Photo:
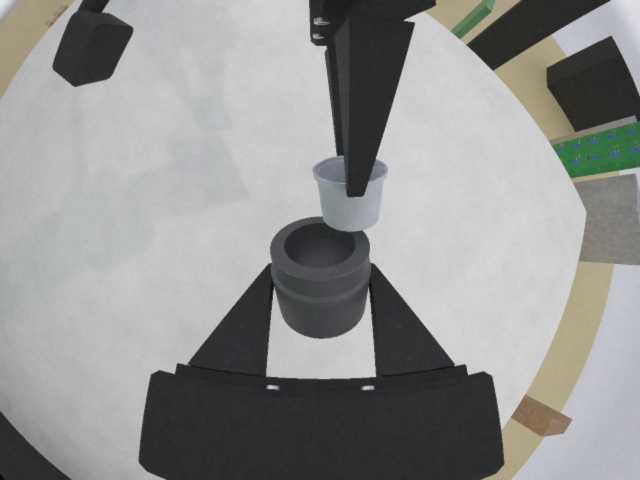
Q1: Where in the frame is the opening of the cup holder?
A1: (319, 242)
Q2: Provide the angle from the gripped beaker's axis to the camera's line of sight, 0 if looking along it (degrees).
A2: 57
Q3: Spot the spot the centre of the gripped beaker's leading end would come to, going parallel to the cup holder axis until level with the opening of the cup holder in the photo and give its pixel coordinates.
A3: (350, 224)
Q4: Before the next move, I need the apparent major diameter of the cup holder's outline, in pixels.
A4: 72
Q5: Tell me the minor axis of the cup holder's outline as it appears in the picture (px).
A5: 45
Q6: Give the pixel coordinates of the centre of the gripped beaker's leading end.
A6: (351, 214)
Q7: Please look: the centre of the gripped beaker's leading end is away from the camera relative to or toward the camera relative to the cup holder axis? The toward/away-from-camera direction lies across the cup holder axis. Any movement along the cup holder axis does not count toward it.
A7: away
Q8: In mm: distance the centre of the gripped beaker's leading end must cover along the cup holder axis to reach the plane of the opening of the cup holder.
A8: 5.6 mm
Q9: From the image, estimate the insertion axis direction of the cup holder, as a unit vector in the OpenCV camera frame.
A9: [0.03, 0.81, 0.58]
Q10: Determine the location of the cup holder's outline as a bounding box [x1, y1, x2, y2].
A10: [284, 222, 355, 268]
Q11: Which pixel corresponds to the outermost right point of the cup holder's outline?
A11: (355, 243)
